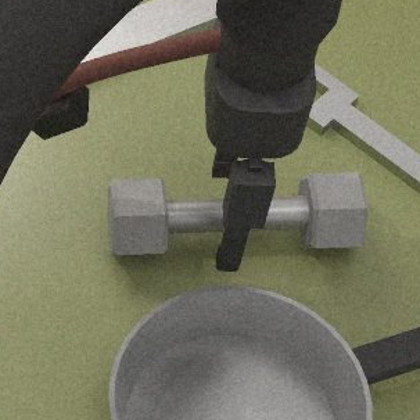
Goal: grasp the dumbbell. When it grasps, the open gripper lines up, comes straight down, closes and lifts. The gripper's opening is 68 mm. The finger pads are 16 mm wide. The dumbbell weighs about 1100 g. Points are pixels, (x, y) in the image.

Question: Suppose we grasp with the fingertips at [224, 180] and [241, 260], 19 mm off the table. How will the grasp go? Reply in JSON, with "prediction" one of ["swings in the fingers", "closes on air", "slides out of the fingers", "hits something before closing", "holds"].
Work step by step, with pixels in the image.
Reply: Way in: clear.
The fingers overlap it by 19 mm from their tips.
Width at the pads: 24 mm
Once gripped, the pads press on it head-on.
Weight: about 1100 g
Center of mass: [234, 214], 0 mm horizontally from the middle of where it's gripped
The pads can hold that.
Answer: {"prediction": "holds"}
